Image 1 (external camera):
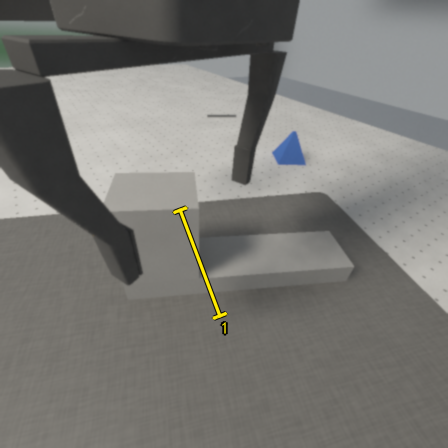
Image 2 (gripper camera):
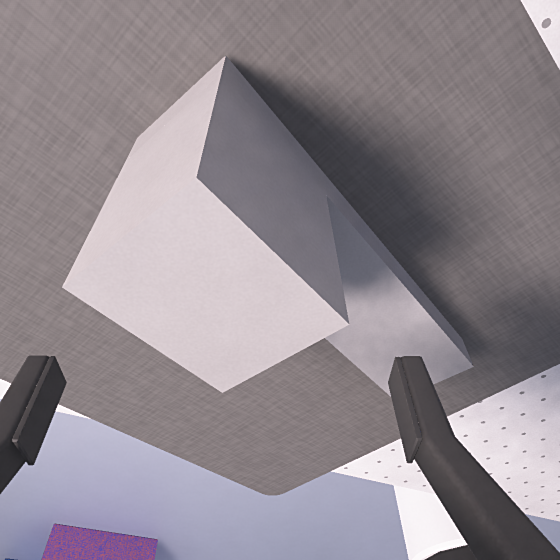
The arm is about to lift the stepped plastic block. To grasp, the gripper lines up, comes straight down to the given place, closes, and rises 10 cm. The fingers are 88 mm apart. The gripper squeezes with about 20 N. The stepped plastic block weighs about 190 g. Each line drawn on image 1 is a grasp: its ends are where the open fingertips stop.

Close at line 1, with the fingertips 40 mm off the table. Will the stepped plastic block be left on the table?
No.
